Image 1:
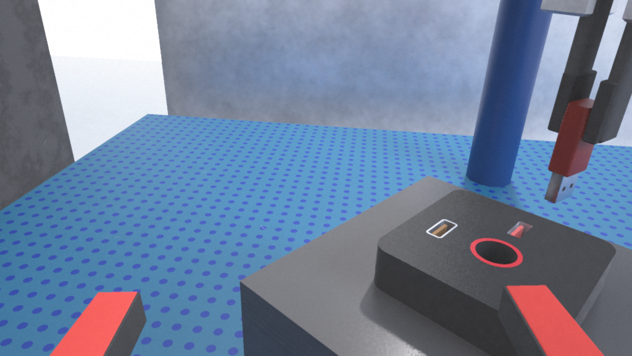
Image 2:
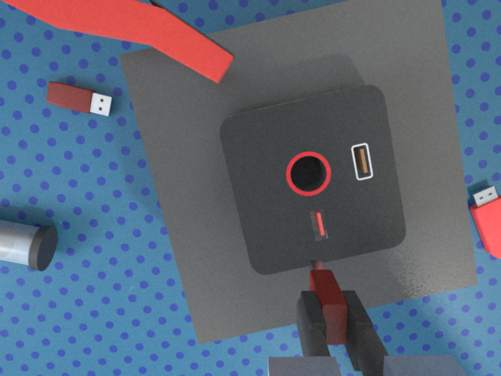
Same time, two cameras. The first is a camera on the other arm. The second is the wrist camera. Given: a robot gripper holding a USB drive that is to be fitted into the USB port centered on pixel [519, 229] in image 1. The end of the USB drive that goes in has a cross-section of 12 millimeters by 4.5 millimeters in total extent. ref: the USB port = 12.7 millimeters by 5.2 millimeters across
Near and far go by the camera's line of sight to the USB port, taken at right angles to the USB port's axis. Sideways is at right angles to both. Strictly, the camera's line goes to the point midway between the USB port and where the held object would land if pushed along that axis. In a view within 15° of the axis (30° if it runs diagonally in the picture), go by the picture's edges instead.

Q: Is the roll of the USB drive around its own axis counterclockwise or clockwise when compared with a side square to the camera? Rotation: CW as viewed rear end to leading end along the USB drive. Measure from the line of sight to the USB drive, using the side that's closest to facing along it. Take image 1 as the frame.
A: Clockwise
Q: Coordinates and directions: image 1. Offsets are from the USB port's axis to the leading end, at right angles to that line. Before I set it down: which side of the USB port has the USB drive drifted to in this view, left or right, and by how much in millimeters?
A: Right, 9.7 millimeters
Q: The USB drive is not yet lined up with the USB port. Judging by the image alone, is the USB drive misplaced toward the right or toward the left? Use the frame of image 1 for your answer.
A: Toward the right
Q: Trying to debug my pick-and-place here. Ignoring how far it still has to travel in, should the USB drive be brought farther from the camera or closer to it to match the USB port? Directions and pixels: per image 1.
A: Closer
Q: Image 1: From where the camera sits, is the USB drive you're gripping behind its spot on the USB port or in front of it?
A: Behind
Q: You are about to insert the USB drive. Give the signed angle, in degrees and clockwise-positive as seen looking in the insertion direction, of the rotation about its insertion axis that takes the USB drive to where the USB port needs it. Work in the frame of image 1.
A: -12.2°
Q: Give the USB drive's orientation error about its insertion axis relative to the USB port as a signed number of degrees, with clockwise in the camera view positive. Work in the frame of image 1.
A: 12.2°
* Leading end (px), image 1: [557, 197]
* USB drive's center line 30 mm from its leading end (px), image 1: [581, 125]
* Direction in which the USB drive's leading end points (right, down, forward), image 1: [-0.04, 0.90, 0.44]
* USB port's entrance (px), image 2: [318, 225]
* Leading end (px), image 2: [315, 274]
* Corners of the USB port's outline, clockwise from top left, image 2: [309, 211], [322, 208], [328, 238], [315, 241]
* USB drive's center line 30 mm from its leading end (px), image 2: [329, 311]
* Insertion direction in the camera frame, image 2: [-0.01, -0.20, 0.98]
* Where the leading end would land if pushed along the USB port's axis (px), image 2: [311, 264]
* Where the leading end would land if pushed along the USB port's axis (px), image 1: [550, 221]
